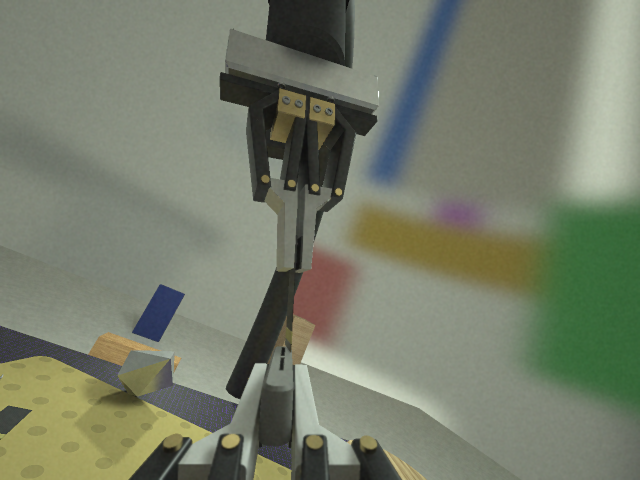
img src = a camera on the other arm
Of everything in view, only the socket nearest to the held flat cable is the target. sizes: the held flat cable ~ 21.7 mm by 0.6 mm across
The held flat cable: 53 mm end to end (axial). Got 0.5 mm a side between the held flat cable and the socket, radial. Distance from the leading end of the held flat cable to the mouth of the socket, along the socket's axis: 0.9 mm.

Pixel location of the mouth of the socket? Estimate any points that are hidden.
x=283, y=351

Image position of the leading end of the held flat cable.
x=287, y=348

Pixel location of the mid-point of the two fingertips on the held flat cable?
x=292, y=270

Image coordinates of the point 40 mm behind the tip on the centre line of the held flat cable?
x=292, y=275

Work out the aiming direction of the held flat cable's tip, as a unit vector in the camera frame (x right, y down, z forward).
[-0.04, 0.97, -0.24]

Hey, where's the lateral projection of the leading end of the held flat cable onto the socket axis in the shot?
x=283, y=349

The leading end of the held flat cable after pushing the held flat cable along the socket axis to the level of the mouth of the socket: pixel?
x=287, y=350

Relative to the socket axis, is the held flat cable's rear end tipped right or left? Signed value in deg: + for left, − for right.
0.0

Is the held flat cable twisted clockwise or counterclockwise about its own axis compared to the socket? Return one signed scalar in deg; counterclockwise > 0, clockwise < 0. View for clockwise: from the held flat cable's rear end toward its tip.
7.9

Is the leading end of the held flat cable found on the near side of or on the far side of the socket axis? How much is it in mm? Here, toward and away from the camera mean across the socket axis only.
Unclear from this view: probably between 2.0 mm to the near side and 9.0 mm to the far side. A closer look or another angle would help.

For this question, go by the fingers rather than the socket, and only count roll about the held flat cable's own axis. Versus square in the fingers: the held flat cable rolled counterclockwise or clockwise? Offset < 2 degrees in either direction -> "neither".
Clockwise

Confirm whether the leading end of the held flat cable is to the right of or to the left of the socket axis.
Right
